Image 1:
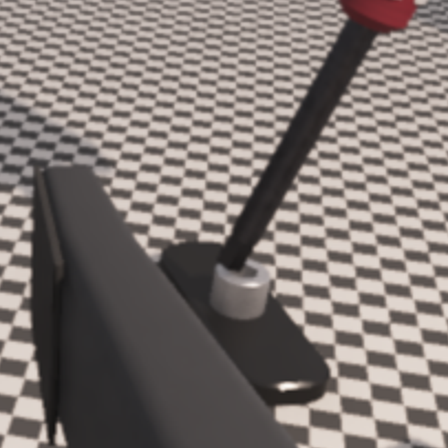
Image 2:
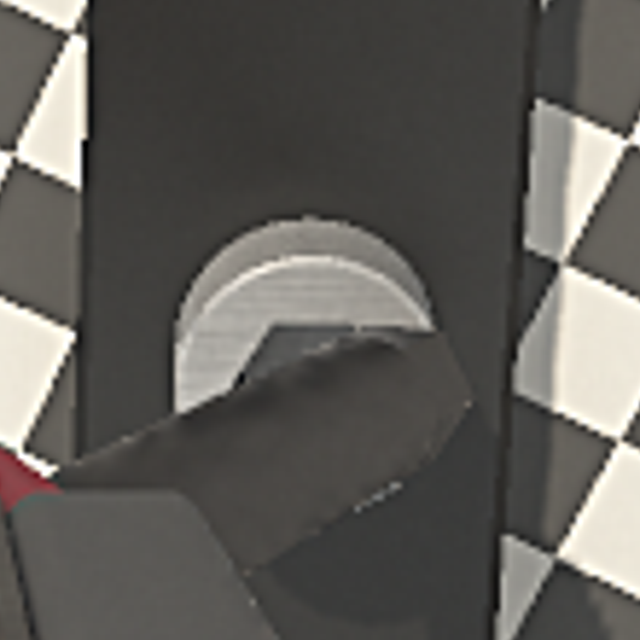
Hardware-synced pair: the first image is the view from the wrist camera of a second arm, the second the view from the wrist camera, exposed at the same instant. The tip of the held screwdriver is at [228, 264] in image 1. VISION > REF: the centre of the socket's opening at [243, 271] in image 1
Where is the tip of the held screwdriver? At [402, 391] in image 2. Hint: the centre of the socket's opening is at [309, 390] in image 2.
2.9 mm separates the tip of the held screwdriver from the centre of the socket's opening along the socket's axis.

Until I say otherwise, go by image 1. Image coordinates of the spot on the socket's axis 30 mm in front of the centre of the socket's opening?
[260, 179]
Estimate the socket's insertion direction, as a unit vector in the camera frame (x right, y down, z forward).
[-0.03, 0.86, 0.50]
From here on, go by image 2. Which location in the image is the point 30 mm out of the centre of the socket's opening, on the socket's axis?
[320, 520]
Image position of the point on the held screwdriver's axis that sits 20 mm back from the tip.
[311, 440]
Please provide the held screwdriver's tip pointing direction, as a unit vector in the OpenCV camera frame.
[0.40, -0.24, 0.89]
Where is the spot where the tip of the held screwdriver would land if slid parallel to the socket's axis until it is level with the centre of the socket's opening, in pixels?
[400, 380]
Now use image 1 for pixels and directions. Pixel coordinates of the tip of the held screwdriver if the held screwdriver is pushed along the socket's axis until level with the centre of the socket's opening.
[227, 273]
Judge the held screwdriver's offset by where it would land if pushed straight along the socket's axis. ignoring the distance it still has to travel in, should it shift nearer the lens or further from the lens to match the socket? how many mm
further from the lens, 3.1 mm
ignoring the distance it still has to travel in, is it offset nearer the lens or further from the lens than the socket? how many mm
nearer the lens, 3.1 mm
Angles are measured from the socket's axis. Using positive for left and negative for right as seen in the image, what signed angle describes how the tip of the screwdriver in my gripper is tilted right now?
17.2°
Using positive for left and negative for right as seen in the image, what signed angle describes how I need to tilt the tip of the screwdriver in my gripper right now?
-17.2°
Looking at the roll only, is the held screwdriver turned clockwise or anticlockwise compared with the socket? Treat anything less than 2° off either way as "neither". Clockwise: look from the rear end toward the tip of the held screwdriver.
neither
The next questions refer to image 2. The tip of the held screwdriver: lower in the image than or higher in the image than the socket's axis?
Higher
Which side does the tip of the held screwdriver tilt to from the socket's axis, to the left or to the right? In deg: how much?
16.9° right
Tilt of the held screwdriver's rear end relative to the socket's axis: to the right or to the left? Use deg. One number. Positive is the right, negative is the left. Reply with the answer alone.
-16.9
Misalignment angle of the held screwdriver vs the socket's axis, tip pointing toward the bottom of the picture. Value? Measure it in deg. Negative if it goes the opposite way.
4.6
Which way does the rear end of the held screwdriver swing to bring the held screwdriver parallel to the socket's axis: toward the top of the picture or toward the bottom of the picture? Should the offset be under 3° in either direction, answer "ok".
Down
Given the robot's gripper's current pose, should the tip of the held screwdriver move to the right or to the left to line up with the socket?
Left
